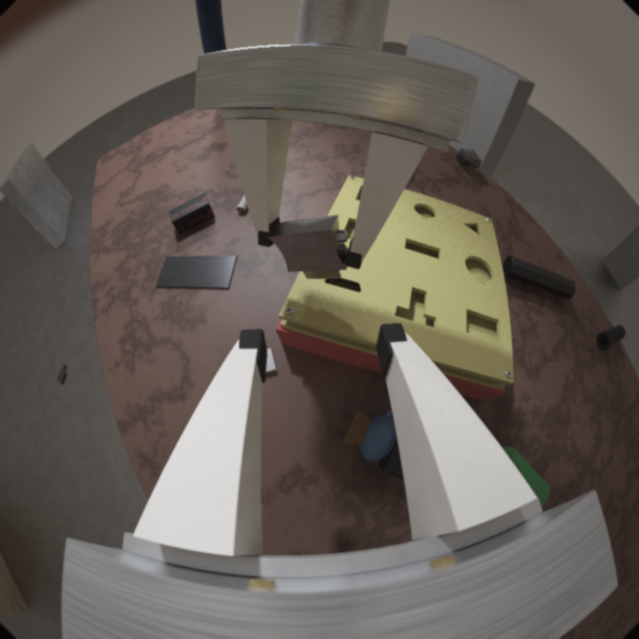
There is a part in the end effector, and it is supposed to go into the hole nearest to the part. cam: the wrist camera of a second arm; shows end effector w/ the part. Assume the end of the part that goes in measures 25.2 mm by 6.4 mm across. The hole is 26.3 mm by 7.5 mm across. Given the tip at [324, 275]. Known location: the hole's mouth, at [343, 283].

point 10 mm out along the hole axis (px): [345, 274]
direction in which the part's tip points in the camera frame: [0.33, 0.60, 0.73]
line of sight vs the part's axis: 51 deg
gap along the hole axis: 21 mm
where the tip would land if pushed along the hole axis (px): [323, 294]
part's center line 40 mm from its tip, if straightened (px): [328, 227]
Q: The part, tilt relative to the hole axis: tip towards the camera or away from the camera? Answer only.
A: towards
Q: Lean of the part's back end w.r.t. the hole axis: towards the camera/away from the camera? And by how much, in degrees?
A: away, 5 deg
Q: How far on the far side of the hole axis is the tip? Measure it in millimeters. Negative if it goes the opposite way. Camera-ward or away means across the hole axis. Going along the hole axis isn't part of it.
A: -13
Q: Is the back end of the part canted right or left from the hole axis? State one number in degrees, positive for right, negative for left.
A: -22
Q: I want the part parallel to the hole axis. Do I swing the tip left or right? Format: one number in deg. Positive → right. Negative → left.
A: -22
